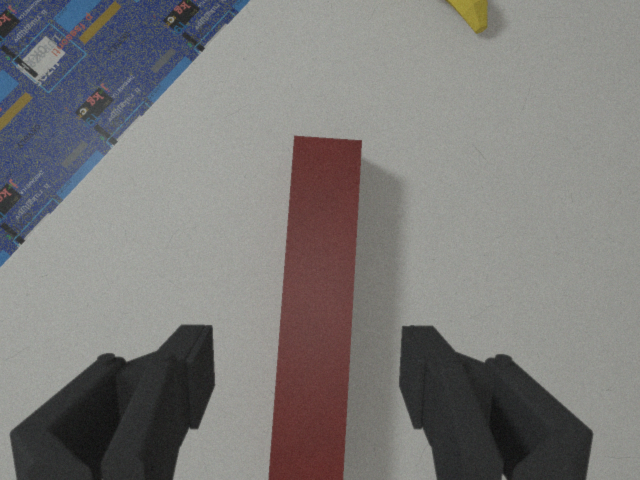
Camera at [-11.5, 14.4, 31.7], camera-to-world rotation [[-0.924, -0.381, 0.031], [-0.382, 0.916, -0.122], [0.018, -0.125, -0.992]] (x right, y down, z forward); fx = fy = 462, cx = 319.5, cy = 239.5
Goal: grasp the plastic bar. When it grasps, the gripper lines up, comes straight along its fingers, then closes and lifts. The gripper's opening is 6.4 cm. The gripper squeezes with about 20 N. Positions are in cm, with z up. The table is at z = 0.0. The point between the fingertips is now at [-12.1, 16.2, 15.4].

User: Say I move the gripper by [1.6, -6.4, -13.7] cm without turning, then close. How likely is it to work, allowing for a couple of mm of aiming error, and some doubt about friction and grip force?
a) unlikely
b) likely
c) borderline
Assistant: b

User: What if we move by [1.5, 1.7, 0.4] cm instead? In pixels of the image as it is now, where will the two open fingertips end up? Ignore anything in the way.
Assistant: [149, 389] and [342, 389]

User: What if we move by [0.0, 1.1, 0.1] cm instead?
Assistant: [200, 386] and [389, 386]
